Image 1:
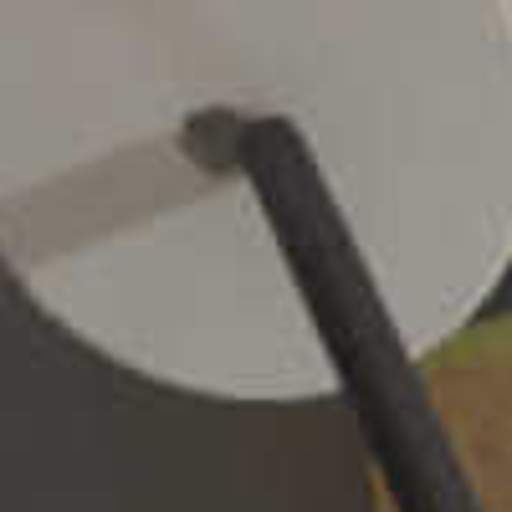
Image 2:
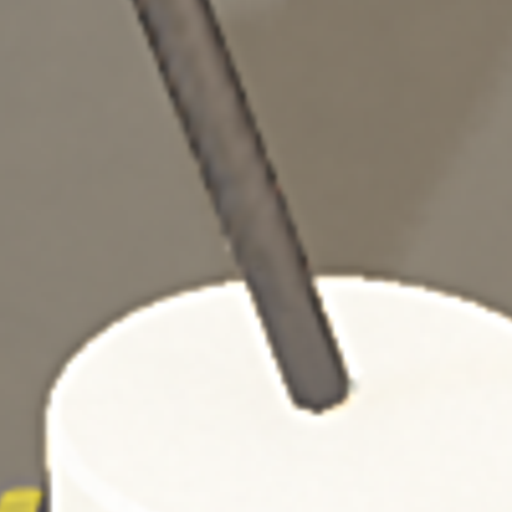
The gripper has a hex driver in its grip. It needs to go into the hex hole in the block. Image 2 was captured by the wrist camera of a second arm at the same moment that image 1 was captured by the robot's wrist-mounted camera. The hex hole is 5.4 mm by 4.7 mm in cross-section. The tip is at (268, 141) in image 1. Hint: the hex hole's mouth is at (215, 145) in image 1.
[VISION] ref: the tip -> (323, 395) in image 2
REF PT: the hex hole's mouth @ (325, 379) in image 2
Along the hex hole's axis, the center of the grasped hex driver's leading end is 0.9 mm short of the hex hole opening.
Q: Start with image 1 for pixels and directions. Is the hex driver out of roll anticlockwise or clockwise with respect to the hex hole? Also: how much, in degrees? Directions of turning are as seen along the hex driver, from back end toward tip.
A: 8° clockwise

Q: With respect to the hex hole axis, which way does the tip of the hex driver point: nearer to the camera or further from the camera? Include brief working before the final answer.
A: Tip at (268, 141)
30 mm back along its center line: (403, 432)
If it were straight, that would be at (293, 340)
The difference has a component of 109.9 px further from the camera
At about 14.08 px/mm, that's 109.9 / 14.08 = 7.8 mm
Its back end leans asin(7.8 / 30) = 15° that way, so its tip points nearer to the camera
=> nearer

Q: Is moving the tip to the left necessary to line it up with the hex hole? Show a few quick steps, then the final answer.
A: Tip at (268, 141), hex hole at (215, 145)
Gap along the axis ≈ 0.9 mm
Pushed straight in, it lands at (268, 136)
Its miss has a component of 53.7 px to the right
Scale that way ≈ 14.03 px/mm
Offset = 53.7 / 14.03 = 3.8 mm
=> yes

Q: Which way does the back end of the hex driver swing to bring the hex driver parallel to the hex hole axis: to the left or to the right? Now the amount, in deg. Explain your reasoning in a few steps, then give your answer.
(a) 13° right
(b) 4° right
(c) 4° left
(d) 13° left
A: Tip at (268, 141)
30 mm back along its center line: (403, 432)
If it were straight, that would be at (293, 340)
The difference has a component of 104.4 px to the right
At about 15.61 px/mm, that's 104.4 / 15.61 = 6.7 mm
Its back end leans asin(6.7 / 30) = 13° that way, so its tip points to the left
=> d
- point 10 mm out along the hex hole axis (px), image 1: (220, 205)
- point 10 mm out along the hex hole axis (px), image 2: (325, 263)
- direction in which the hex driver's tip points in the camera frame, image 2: [0.33, 0.88, 0.35]
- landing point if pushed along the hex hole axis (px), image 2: (322, 405)

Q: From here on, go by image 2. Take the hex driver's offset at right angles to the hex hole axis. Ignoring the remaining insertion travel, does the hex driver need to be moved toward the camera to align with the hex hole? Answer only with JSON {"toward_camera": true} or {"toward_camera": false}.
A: {"toward_camera": false}

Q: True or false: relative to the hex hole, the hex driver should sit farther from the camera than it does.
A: True
